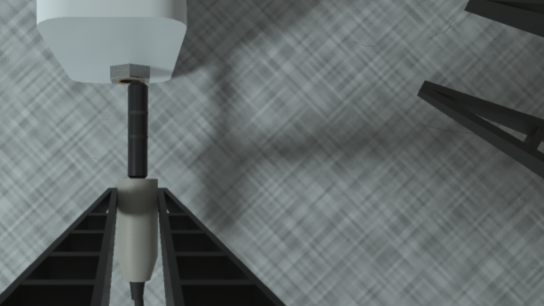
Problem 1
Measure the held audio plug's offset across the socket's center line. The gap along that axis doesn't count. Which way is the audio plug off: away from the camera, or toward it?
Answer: toward

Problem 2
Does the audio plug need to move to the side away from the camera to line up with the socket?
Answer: Yes

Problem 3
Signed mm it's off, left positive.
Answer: -2.5 mm

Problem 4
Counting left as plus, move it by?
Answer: 2.5 mm

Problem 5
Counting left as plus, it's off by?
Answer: -2.5 mm
